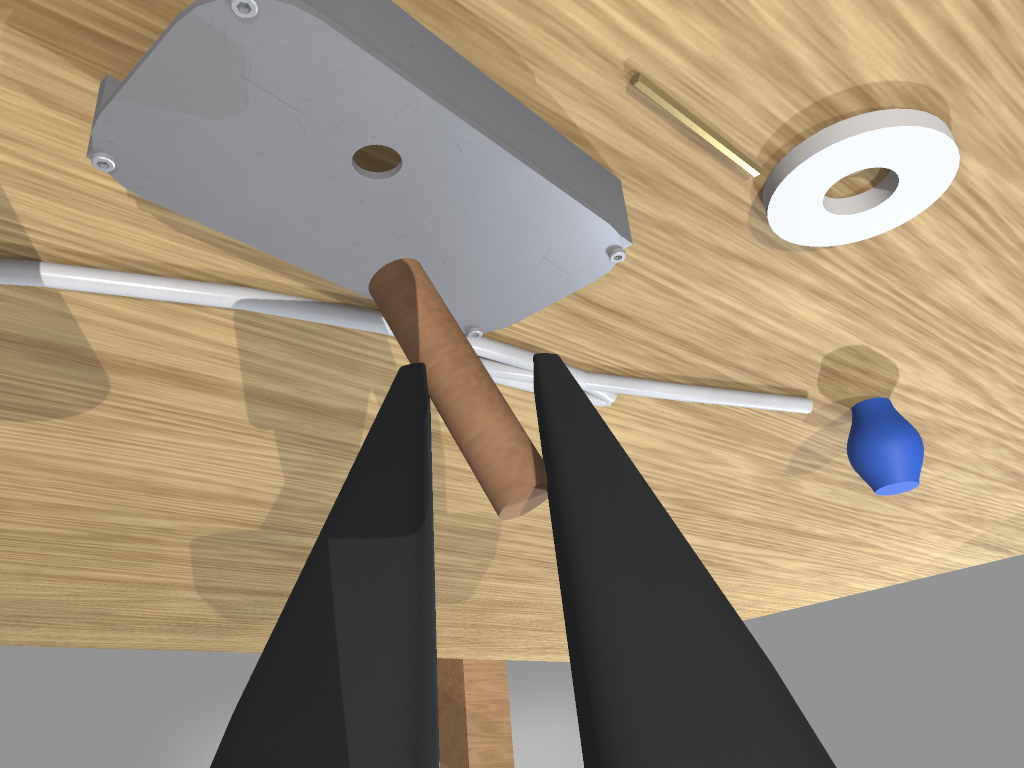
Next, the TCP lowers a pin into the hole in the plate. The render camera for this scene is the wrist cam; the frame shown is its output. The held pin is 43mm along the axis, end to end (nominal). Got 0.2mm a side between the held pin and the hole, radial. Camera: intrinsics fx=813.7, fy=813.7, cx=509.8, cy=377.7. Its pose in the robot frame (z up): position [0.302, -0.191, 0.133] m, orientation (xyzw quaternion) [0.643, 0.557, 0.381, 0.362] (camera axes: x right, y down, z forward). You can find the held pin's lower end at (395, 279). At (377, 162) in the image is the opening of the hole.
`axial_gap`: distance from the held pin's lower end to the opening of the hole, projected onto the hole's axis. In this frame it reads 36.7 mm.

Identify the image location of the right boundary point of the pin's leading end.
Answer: (421, 270)
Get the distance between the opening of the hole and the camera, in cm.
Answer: 16.7 cm
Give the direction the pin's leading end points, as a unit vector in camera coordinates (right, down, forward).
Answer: [-0.49, -0.77, 0.42]
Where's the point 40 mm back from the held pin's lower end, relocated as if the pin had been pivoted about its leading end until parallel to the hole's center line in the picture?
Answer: (402, 519)
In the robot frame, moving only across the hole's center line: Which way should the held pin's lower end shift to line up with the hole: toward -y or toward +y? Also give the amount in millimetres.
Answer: -y, 5.6 mm
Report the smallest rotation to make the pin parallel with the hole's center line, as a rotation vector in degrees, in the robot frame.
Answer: [24, -1, 0]
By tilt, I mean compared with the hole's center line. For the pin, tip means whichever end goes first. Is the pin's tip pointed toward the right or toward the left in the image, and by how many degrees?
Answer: Toward the left, 24°
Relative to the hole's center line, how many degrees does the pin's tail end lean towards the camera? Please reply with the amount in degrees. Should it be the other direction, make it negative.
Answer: +5
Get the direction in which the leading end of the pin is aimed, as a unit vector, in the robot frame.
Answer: [-0.01, -0.41, -0.91]
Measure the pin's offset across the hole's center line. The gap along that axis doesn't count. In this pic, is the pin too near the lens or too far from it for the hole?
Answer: Too near
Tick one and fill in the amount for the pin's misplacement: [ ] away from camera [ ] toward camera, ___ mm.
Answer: Toward camera, 13.8 mm
